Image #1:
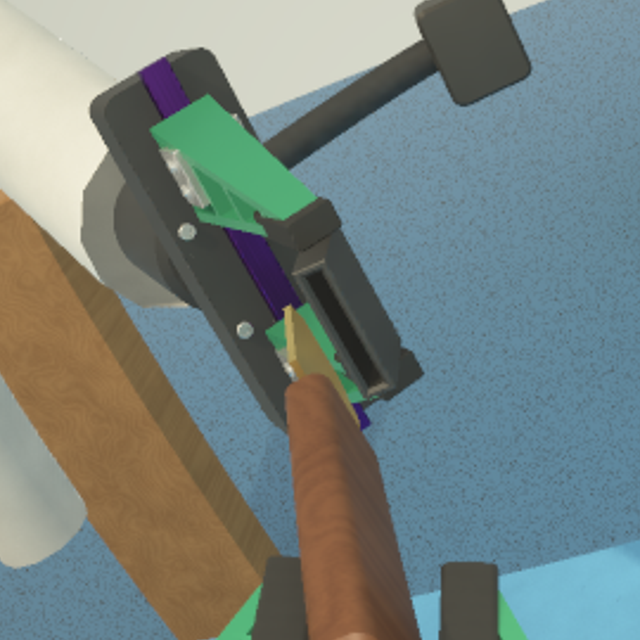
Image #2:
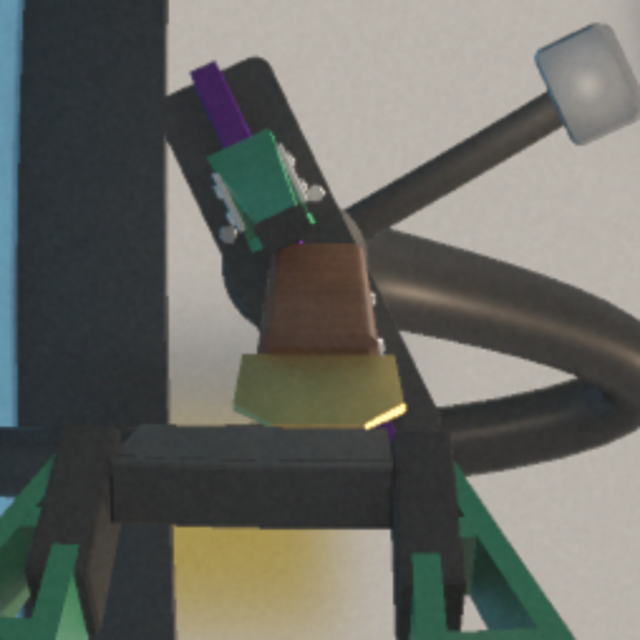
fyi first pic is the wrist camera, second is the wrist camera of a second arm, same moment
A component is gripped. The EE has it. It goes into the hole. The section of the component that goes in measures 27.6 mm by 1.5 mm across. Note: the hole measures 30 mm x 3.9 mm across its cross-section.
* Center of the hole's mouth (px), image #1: (345, 332)
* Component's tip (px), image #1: (319, 347)
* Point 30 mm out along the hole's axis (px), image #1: (331, 402)
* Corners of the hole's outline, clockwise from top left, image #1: (304, 278), (320, 271), (384, 384), (368, 390)
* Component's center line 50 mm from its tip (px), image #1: (339, 474)
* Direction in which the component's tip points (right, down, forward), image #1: [-0.22, -0.29, 0.93]
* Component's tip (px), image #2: (318, 426)
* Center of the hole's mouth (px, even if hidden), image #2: (263, 454)
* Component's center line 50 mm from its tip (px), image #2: (318, 329)
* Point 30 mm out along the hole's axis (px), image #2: (274, 413)
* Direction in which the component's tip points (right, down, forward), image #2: [0.03, 0.09, -1.00]
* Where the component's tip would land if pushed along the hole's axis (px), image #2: (315, 454)
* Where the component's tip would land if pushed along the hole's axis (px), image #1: (329, 305)
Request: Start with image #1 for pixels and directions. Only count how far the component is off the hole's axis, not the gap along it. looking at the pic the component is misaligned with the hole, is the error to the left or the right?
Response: to the left
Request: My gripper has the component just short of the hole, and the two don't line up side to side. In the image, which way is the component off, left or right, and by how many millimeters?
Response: Left, 4.6 mm
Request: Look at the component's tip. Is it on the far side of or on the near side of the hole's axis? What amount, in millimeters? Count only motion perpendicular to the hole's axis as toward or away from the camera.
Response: Near side, 5.7 mm
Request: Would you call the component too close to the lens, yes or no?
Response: Yes
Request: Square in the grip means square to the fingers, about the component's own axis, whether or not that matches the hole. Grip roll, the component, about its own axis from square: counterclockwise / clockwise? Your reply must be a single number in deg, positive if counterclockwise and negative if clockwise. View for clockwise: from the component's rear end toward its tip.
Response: 26.6
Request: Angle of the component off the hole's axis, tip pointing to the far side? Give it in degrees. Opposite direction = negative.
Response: 5.8
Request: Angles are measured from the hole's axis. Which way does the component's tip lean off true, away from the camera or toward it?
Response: Away
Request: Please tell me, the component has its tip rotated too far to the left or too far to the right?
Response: Too far to the left.
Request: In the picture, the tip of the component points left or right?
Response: left
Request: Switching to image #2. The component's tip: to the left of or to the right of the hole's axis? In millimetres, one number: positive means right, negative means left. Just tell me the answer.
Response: 7.3
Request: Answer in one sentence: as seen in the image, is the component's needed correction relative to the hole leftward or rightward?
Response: Its needed correction is leftward.
